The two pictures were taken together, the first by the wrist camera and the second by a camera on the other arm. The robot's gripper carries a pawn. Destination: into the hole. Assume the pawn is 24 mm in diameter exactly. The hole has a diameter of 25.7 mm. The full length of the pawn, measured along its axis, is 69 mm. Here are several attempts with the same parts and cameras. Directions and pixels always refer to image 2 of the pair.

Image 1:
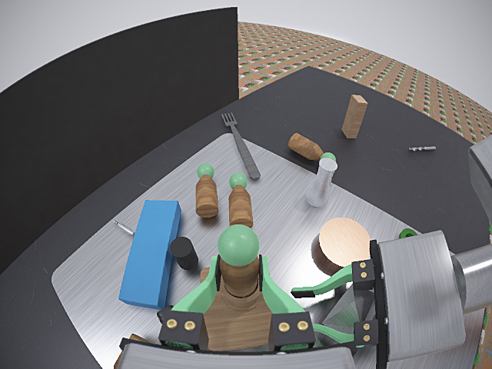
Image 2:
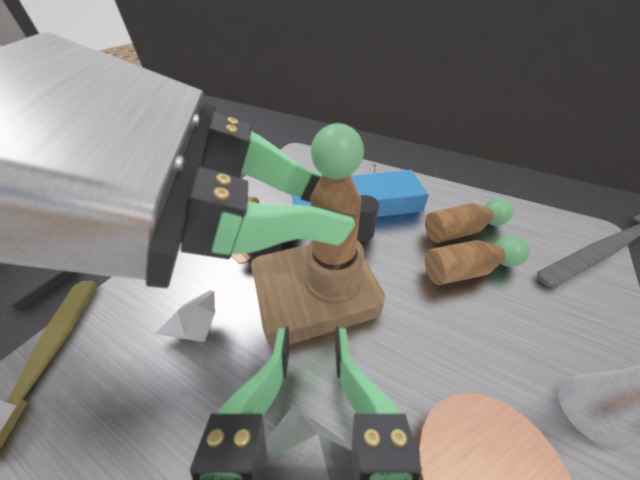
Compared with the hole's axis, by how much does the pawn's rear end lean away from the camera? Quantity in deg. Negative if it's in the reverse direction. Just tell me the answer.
0
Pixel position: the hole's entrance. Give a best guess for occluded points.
x=334, y=252
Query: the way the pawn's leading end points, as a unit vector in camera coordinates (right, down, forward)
[0.02, 0.70, 0.72]

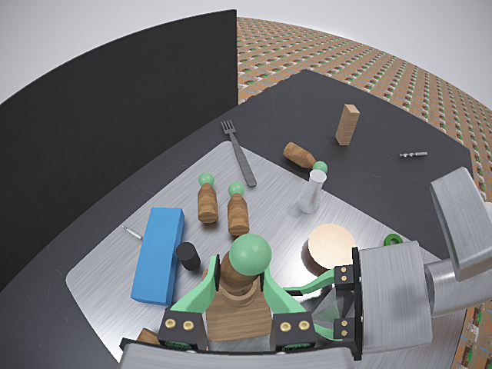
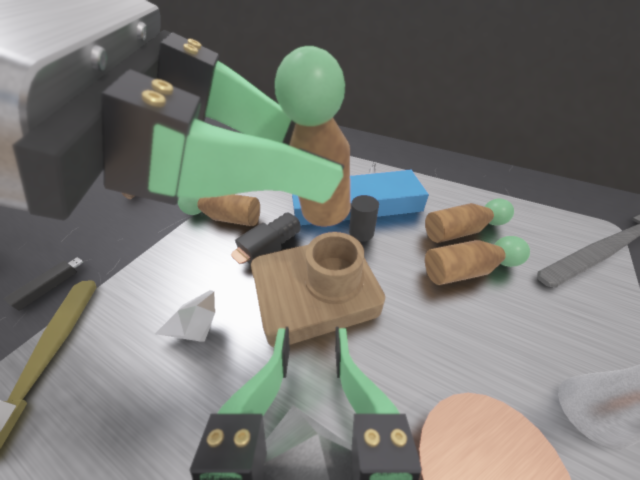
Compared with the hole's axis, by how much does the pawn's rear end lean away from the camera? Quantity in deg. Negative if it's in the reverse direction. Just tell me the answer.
-13
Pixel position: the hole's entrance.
x=334, y=252
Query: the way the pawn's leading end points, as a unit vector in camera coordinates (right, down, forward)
[0.10, 0.53, 0.84]

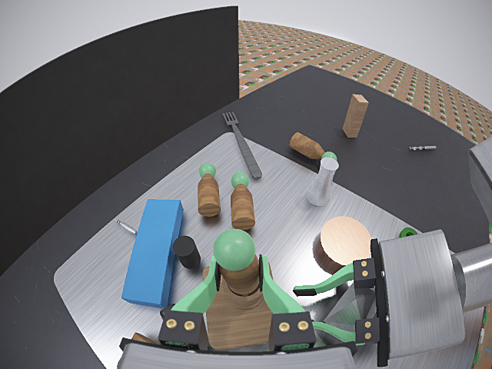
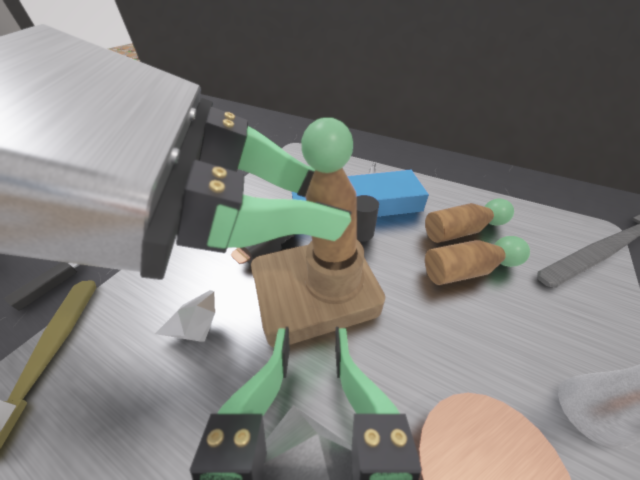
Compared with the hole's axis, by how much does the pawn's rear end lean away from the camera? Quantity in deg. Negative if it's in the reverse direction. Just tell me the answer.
3
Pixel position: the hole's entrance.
x=334, y=252
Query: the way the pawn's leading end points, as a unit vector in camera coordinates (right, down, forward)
[0.09, 0.73, 0.67]

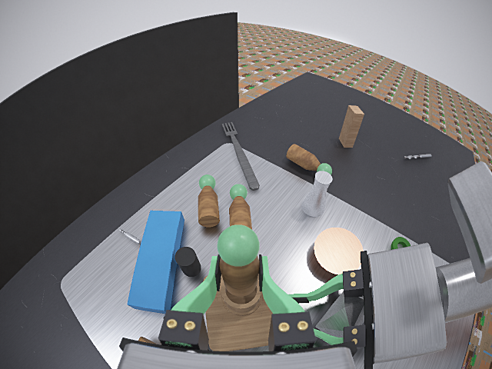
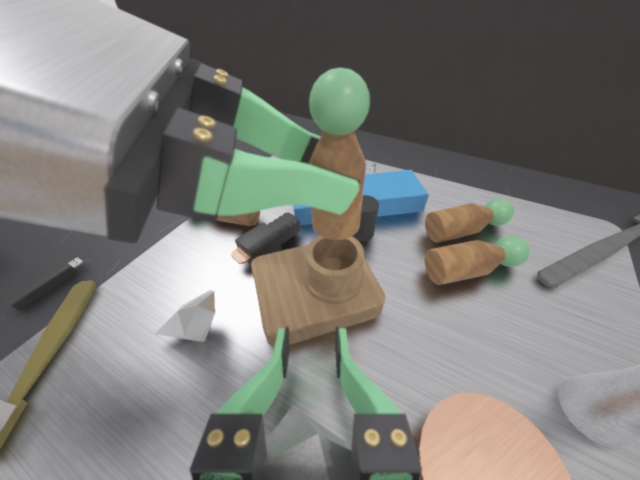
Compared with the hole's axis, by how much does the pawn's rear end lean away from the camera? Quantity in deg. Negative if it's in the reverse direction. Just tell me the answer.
0
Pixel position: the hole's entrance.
x=334, y=252
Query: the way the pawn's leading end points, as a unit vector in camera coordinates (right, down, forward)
[0.02, 0.70, 0.72]
